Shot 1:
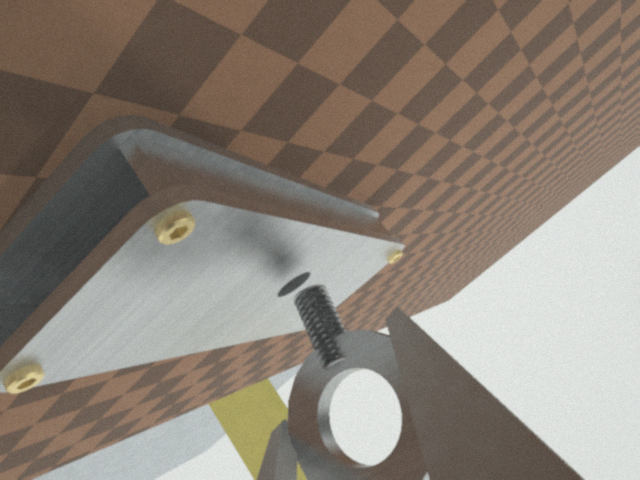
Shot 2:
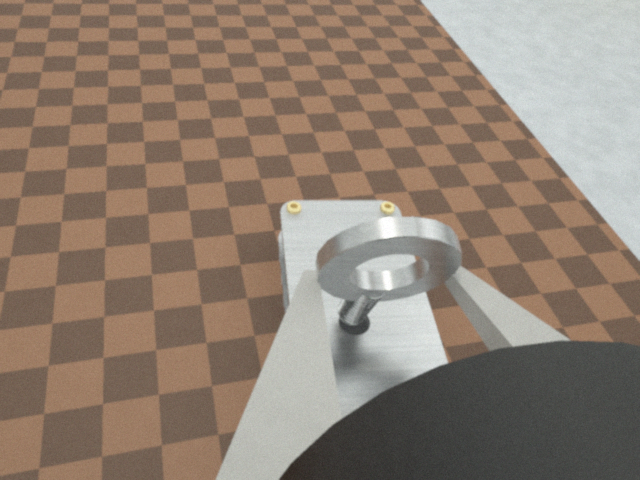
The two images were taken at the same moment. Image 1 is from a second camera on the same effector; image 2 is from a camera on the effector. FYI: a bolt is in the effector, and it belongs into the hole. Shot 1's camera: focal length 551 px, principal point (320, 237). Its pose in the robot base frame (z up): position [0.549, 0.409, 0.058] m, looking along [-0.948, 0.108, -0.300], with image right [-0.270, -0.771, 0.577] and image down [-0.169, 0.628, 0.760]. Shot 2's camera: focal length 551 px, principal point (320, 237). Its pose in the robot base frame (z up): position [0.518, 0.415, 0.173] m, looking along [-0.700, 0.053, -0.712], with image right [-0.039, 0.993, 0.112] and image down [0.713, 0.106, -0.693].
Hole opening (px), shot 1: (294, 284)
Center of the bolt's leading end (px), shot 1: (309, 293)
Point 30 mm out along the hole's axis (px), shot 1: (359, 375)
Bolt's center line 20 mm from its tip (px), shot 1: (338, 359)
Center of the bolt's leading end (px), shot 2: (350, 311)
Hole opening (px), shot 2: (354, 321)
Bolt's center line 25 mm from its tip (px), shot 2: (375, 279)
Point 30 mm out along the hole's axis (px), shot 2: (369, 264)
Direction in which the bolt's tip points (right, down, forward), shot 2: [-0.25, 0.50, 0.83]
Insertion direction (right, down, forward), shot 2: [-0.11, 0.69, 0.71]
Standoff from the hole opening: 5 mm
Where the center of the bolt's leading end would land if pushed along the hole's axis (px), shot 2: (348, 319)
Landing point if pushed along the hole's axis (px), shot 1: (300, 280)

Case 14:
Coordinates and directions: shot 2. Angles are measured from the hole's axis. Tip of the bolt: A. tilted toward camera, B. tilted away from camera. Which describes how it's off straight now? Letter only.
B
